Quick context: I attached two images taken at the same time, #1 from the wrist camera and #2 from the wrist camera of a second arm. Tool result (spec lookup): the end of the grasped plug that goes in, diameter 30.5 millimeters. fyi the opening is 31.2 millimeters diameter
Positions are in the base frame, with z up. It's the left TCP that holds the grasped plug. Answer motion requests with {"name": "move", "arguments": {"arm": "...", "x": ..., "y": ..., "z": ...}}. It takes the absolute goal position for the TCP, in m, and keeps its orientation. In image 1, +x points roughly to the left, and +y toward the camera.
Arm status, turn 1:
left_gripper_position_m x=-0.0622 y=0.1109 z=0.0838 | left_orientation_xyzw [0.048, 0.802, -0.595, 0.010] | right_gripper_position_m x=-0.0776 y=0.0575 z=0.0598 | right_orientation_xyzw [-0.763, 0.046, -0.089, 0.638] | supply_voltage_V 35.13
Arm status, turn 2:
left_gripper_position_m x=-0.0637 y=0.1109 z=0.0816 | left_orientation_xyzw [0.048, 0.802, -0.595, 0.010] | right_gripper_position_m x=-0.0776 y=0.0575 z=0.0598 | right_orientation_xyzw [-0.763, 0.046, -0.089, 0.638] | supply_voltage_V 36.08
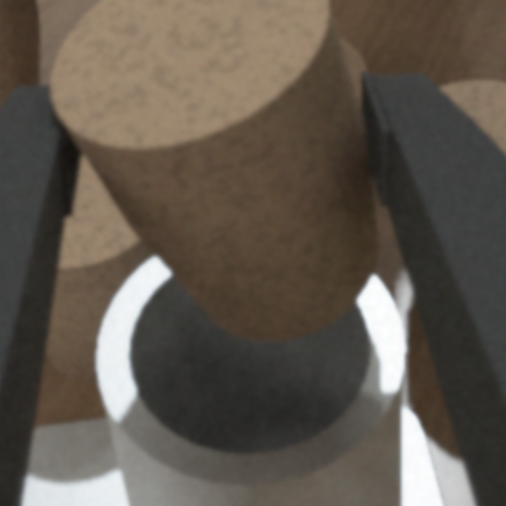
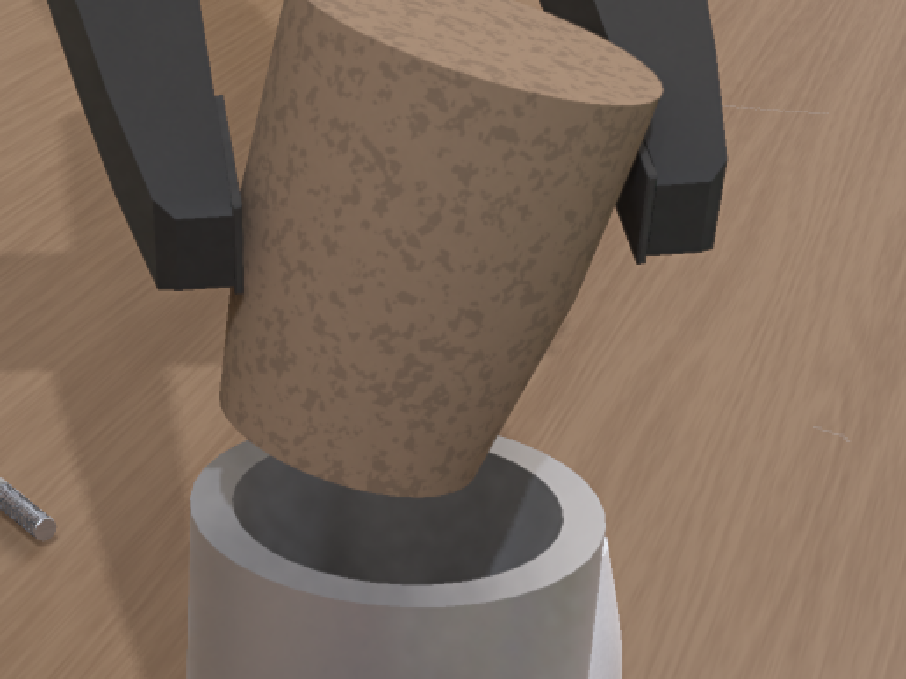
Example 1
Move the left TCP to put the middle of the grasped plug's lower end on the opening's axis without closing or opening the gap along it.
{"name": "move", "arguments": {"arm": "left", "x": -0.0577, "y": 0.1150, "z": 0.0816}}
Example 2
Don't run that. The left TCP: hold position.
{"name": "move", "arguments": {"arm": "left", "x": -0.0637, "y": 0.1109, "z": 0.0816}}
